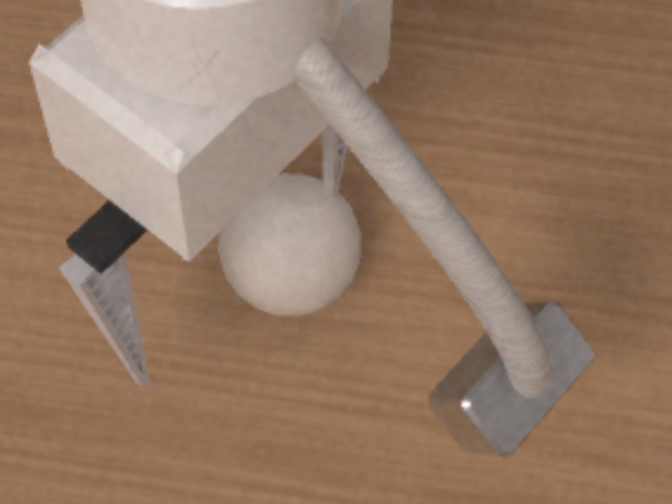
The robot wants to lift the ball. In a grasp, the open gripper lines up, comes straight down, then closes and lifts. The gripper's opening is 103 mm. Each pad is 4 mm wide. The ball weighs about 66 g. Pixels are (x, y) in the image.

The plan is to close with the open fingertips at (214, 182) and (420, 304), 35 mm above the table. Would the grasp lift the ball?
Yes.
